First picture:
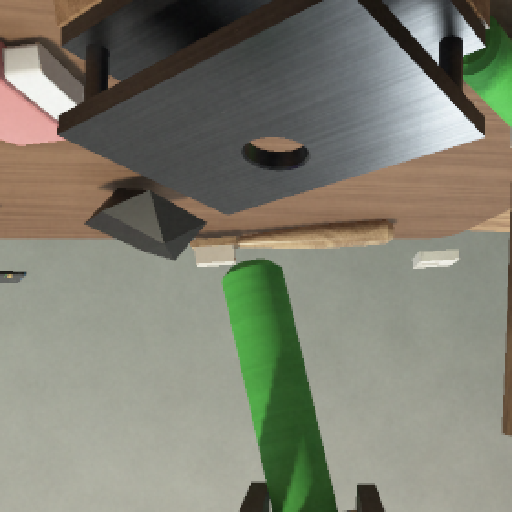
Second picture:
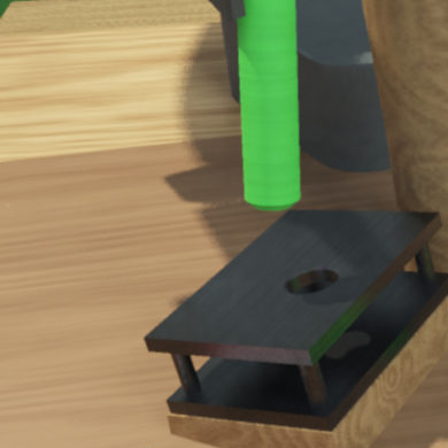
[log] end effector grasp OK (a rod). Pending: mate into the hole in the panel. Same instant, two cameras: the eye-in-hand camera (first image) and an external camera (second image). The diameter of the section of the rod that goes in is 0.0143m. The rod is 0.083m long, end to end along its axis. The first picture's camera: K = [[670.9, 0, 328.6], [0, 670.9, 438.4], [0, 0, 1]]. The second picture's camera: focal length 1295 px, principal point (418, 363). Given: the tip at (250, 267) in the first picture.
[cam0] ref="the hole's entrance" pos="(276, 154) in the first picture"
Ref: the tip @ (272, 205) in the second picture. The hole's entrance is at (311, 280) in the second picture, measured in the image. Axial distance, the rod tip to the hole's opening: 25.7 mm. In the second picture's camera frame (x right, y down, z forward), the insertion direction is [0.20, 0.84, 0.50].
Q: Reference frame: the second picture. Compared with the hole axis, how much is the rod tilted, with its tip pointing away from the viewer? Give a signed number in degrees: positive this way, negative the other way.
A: -4.0
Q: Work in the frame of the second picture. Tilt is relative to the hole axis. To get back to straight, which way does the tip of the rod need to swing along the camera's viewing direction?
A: Away from the camera
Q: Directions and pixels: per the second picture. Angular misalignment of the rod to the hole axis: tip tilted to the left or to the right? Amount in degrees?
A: Left, 13.4°
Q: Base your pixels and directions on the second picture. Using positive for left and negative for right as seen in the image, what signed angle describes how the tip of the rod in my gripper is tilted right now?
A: 13.4°
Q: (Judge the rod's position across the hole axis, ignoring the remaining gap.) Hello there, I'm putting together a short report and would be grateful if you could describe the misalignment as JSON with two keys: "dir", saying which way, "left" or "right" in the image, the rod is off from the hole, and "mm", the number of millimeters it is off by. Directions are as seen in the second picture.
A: {"dir": "left", "mm": 5}
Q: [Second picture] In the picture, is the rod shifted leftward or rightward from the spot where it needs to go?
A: It's shifted leftward.
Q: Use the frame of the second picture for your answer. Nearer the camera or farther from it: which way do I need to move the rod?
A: Farther from it.
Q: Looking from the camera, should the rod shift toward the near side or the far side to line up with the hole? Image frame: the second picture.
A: Far side
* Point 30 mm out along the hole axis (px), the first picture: (273, 283)
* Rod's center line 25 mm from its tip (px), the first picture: (274, 372)
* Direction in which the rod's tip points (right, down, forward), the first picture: [-0.22, -0.97, 0.06]
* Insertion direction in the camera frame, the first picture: [0.02, -1.00, 0.07]
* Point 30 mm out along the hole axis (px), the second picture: (284, 180)
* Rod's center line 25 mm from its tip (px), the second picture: (269, 110)
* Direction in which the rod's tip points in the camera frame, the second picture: [-0.01, 0.91, 0.41]
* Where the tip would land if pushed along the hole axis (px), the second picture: (297, 290)
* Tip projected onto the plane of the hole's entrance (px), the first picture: (253, 159)
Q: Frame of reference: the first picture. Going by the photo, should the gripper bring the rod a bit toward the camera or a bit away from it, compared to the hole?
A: A bit toward the camera, 3 mm.
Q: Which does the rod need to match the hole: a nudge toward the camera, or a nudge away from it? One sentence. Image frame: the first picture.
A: It needs a nudge toward the camera.
